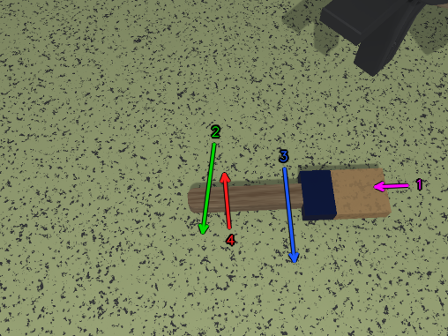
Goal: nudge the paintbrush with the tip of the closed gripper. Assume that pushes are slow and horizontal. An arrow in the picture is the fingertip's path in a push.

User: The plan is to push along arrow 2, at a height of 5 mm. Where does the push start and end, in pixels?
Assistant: From (214, 144) to (202, 232)

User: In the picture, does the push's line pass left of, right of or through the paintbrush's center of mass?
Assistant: Left of it

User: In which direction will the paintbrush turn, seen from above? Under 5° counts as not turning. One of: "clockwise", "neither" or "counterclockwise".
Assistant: counterclockwise
